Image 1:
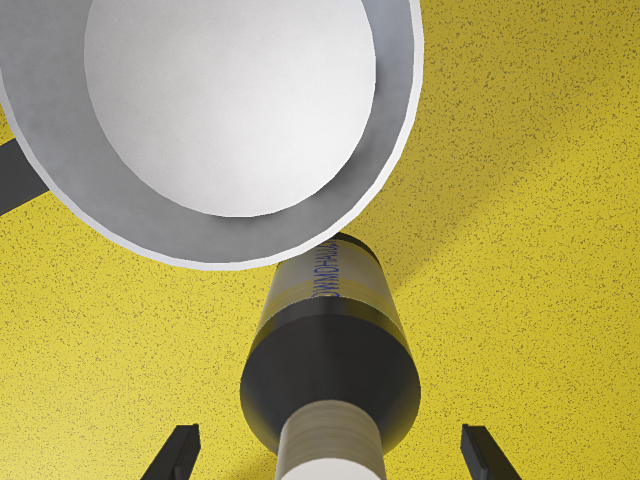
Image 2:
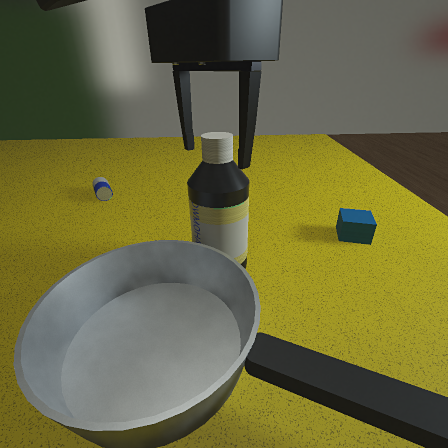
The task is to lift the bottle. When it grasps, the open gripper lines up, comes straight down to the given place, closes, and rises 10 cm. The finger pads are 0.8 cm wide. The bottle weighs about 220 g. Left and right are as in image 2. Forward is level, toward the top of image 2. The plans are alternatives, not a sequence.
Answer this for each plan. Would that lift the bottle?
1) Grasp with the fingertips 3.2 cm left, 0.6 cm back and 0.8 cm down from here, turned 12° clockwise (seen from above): No
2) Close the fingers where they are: Yes
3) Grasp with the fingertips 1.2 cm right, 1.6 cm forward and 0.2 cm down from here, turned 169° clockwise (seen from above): No
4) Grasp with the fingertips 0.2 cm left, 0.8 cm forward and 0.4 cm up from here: Yes
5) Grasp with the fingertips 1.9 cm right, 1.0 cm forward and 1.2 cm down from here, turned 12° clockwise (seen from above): No
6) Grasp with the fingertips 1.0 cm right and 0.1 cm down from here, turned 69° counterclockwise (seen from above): Yes
